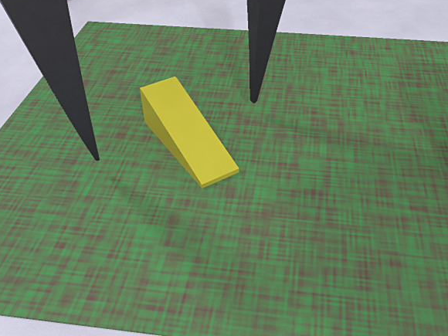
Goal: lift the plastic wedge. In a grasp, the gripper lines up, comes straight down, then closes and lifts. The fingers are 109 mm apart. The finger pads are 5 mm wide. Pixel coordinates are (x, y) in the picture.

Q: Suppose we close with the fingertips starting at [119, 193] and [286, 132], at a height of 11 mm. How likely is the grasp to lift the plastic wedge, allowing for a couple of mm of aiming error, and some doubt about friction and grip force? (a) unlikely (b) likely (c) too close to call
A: a
